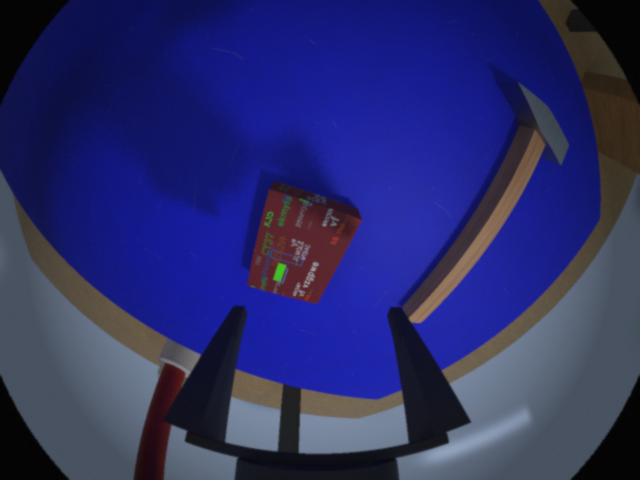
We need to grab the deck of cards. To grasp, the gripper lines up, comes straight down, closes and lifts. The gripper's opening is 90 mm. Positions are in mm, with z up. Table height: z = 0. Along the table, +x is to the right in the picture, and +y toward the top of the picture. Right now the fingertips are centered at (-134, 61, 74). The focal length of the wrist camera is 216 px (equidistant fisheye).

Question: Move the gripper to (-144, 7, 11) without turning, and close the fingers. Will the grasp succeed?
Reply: No

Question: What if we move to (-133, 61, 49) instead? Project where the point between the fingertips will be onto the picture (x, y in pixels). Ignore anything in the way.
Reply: (319, 285)

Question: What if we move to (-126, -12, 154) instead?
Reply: (330, 453)
